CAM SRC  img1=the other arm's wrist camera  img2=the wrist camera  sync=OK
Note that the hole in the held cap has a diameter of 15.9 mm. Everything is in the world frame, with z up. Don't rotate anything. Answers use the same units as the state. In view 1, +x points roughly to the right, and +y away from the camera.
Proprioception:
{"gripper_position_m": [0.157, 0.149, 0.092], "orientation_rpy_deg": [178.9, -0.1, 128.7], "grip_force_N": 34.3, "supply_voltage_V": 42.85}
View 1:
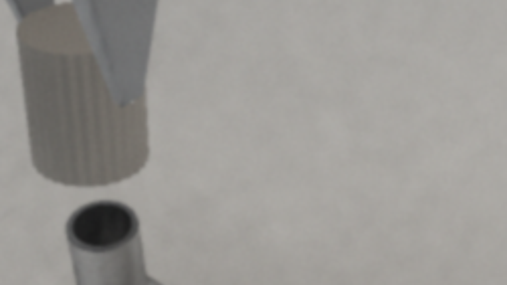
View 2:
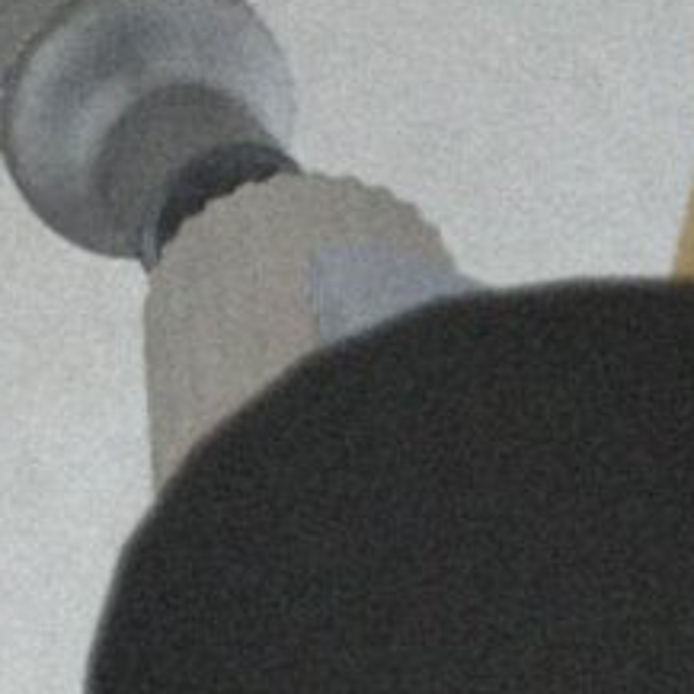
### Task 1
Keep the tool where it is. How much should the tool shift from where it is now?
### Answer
[0.000, 0.000, 0.000]
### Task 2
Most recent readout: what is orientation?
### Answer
[178.9, -0.1, 128.7]
